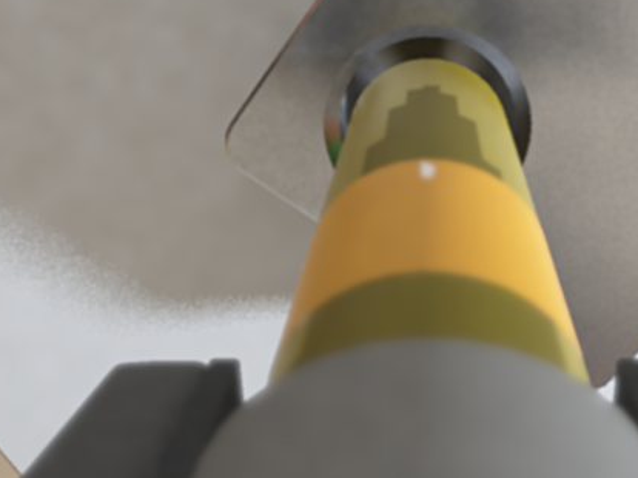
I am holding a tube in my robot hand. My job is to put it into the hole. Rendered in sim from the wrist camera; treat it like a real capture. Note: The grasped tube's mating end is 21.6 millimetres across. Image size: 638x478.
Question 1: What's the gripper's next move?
It's lined up and straight, so push it straight in.
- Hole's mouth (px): [428, 129]
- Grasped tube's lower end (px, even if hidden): [428, 134]
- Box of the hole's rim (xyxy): [337, 39, 517, 212]
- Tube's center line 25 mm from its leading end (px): [428, 206]
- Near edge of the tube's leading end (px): [422, 65]
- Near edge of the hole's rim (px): [420, 39]
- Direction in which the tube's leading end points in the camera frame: [0.00, -0.36, 0.93]
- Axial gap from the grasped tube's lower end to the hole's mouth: 2 mm
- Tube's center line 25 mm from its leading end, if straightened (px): [433, 199]
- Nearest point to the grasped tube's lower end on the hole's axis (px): [428, 133]
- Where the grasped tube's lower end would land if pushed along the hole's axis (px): [428, 129]
